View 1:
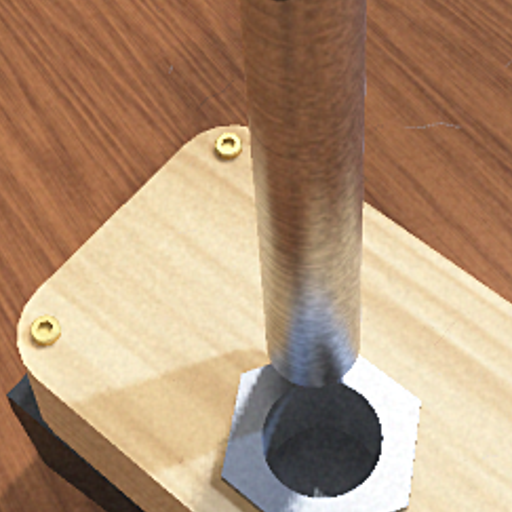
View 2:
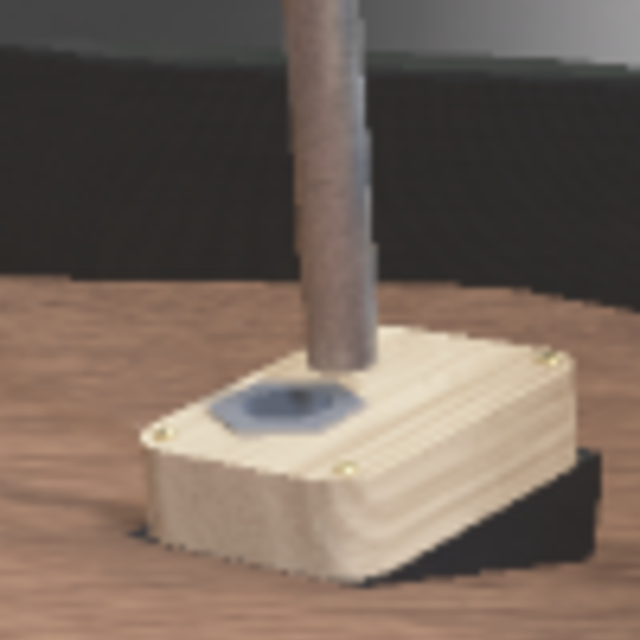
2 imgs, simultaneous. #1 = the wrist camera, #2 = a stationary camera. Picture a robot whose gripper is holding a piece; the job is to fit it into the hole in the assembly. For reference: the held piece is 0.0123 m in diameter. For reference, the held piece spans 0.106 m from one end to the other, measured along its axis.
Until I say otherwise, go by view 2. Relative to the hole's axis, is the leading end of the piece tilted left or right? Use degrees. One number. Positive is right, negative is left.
-1
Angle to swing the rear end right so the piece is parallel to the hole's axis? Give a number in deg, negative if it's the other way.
-1
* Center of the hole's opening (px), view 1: (322, 437)
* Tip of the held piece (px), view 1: (313, 342)
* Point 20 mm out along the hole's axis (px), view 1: (321, 370)
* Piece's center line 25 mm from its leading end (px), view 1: (310, 245)
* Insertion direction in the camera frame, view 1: [0.01, 0.65, 0.76]
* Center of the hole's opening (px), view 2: (286, 404)
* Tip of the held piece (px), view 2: (342, 362)
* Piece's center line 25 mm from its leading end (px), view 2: (334, 227)
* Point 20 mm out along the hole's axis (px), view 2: (277, 298)
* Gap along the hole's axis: 6.6 mm
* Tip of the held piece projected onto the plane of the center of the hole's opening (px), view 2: (345, 397)
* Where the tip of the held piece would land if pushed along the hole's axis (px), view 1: (313, 364)
